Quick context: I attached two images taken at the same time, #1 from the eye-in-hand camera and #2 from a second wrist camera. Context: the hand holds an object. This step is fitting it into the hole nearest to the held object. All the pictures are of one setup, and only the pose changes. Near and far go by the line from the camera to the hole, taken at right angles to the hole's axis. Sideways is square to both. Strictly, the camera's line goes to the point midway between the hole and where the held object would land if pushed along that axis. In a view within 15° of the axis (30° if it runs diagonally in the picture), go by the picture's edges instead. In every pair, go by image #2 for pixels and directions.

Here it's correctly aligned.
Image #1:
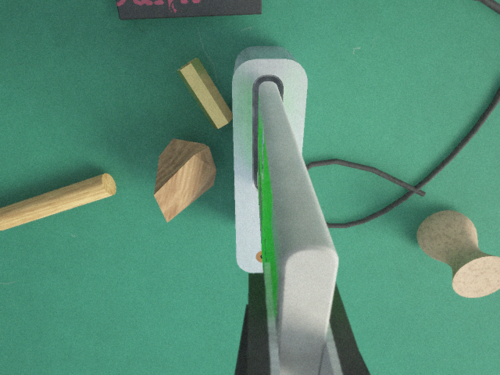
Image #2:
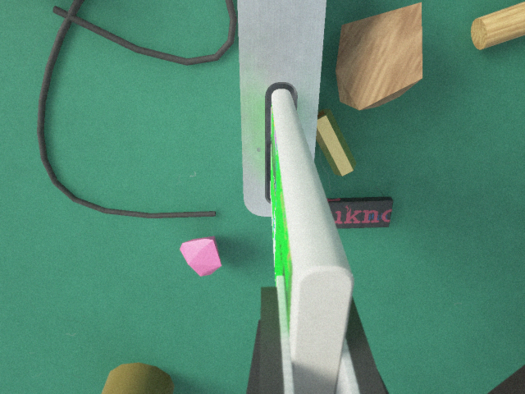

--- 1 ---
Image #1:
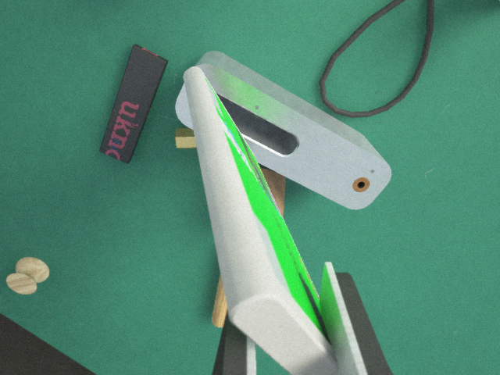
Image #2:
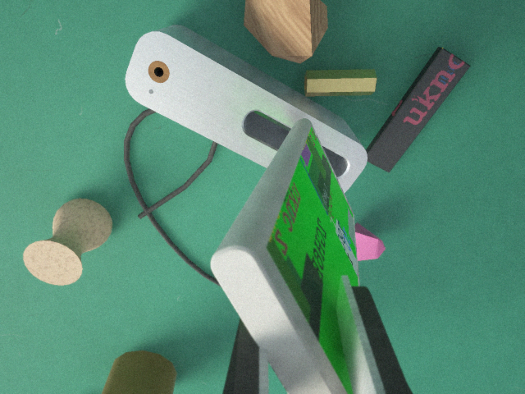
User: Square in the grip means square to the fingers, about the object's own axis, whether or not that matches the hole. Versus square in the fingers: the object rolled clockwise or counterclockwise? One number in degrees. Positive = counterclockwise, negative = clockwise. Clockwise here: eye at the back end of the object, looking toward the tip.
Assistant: 28
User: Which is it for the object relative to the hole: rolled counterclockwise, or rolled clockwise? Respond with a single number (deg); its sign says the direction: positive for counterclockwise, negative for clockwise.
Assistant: -32
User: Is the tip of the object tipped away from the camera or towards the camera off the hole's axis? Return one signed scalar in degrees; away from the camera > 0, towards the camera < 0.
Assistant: 10
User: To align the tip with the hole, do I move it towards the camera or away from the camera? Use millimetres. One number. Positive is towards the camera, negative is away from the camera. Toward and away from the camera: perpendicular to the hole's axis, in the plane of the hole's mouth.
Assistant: 10.6
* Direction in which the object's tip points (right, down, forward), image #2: [0.21, -0.38, 0.90]

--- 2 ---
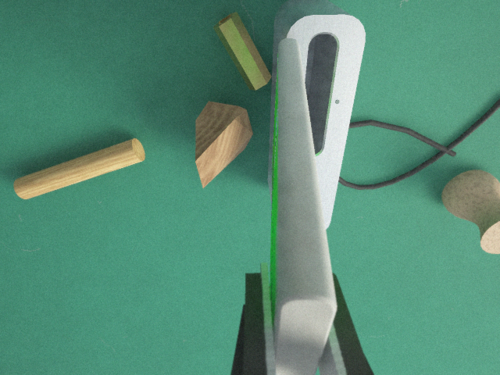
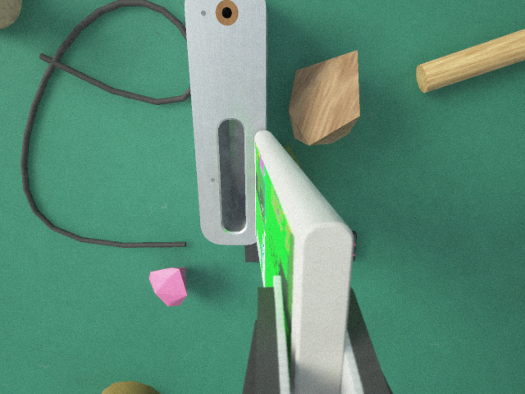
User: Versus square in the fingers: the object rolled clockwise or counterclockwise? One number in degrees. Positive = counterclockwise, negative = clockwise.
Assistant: 0
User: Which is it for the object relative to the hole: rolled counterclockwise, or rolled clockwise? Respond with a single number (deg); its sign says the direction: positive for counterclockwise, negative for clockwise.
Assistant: 0
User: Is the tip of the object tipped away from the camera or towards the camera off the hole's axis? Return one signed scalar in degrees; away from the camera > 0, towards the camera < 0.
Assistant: 6
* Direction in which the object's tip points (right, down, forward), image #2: [-0.07, -0.31, 0.95]

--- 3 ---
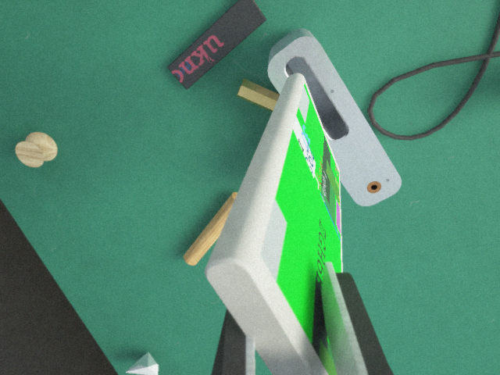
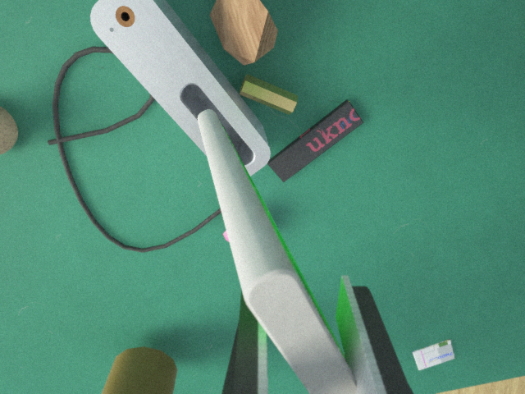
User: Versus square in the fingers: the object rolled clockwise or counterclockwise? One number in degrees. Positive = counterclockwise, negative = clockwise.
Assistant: 26
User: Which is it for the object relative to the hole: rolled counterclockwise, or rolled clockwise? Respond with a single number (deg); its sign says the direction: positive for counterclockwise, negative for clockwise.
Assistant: -12
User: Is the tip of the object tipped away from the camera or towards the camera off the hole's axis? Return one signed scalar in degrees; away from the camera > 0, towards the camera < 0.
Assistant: 3
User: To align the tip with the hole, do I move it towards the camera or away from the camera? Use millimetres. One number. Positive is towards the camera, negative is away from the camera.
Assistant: 0.8
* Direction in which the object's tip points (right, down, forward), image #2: [-0.21, -0.43, 0.88]

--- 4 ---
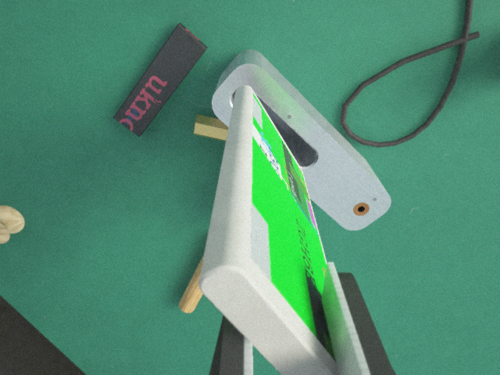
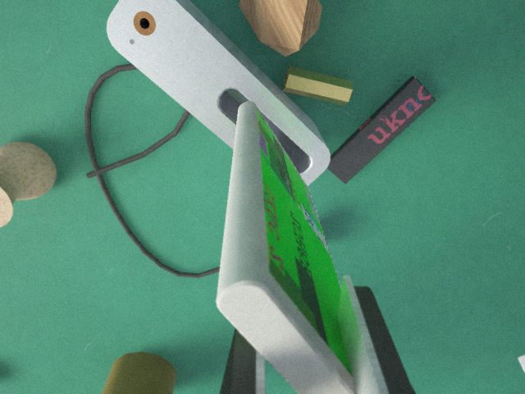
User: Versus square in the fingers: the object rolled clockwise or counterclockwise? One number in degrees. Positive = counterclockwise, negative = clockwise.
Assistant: 32
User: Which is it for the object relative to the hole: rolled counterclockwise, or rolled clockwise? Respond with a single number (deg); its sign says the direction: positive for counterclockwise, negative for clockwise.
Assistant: -15
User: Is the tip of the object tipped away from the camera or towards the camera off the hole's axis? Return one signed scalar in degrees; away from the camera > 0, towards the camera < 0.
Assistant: 0
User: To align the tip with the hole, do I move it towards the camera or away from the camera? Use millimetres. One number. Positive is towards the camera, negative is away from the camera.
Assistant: 3.9
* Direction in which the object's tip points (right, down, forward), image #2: [-0.02, -0.48, 0.88]
